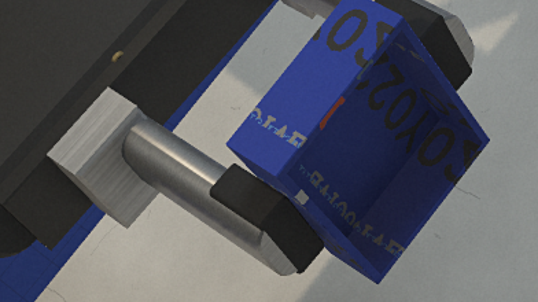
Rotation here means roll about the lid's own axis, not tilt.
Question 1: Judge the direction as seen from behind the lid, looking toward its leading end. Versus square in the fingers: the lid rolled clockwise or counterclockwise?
Clockwise

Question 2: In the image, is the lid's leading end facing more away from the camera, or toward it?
Toward
